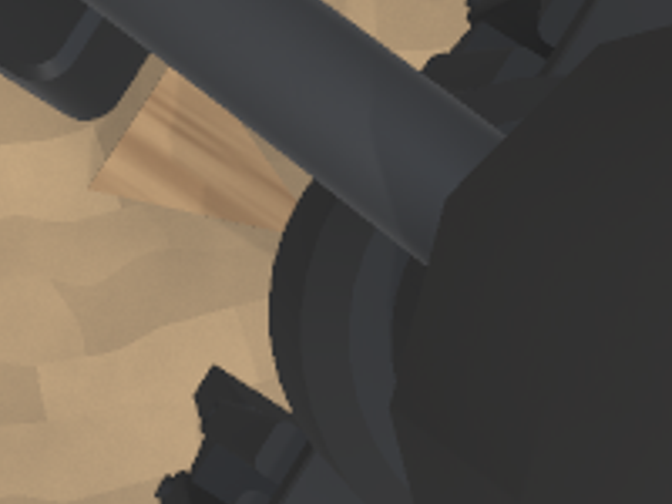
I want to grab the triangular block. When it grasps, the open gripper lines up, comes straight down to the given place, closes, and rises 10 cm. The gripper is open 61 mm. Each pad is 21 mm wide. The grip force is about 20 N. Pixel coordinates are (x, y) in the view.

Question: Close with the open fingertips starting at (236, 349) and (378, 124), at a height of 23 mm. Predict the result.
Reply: A finger catches its edge, and pushes it aside.
